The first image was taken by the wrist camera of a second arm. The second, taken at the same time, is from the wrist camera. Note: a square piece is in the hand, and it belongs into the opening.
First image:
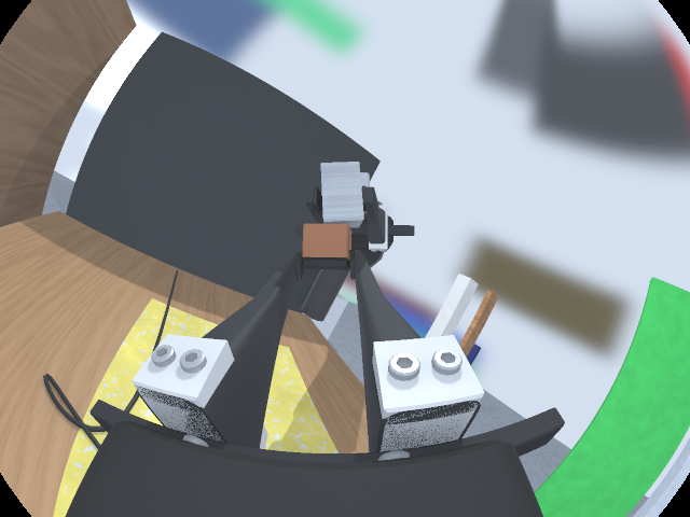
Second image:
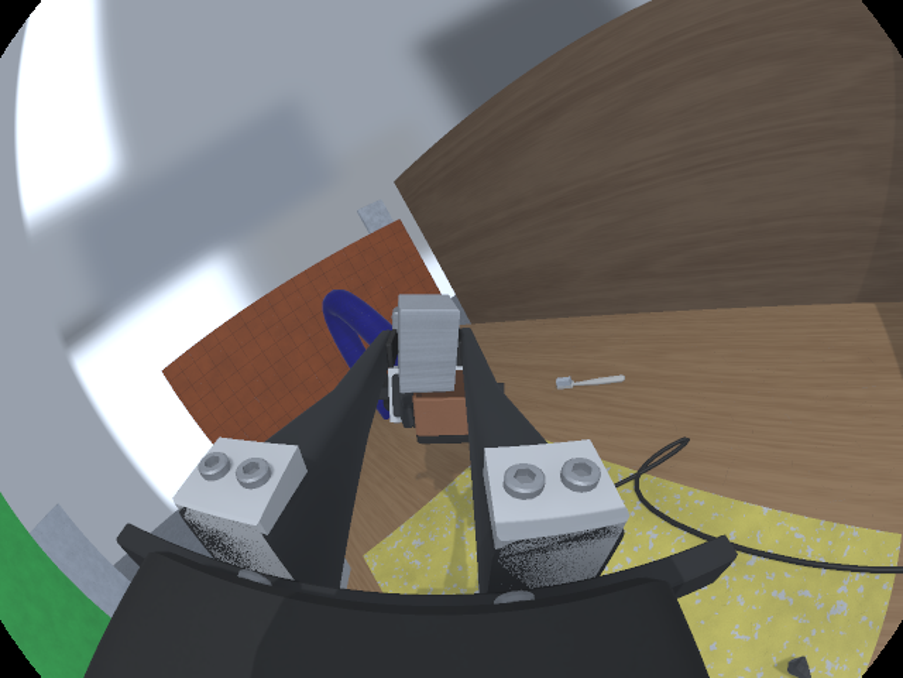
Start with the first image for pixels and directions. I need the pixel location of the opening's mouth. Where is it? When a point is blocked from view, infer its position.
[328, 227]
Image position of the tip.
[342, 224]
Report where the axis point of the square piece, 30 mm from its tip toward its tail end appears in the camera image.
[339, 176]
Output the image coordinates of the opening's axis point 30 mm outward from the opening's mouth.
[330, 178]
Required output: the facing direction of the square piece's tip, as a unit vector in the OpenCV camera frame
[0.06, 1.00, -0.07]
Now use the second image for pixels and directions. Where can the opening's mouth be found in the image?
[443, 383]
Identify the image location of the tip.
[424, 379]
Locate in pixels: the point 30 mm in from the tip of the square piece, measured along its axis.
[426, 312]
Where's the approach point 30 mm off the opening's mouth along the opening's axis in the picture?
[441, 315]
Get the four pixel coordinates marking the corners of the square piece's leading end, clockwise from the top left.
[399, 369], [444, 368], [452, 391], [401, 393]
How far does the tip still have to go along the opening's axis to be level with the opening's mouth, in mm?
1.2 mm
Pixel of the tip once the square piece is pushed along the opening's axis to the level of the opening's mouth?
[424, 382]
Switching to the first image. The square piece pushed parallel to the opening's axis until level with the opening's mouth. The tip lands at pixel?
[342, 226]
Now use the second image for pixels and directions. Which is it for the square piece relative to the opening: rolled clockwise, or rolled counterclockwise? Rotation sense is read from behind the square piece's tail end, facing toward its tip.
Counterclockwise
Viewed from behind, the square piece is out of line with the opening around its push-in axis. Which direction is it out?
Counterclockwise
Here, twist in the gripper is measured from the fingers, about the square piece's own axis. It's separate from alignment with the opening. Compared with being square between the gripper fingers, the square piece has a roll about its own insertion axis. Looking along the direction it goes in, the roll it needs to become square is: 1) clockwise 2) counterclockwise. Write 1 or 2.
1
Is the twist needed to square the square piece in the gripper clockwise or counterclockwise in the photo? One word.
clockwise
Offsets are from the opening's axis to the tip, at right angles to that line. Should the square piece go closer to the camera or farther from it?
Closer
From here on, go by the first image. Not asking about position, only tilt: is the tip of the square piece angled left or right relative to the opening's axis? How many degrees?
Right, 5 degrees
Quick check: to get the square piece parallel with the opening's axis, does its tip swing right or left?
Left
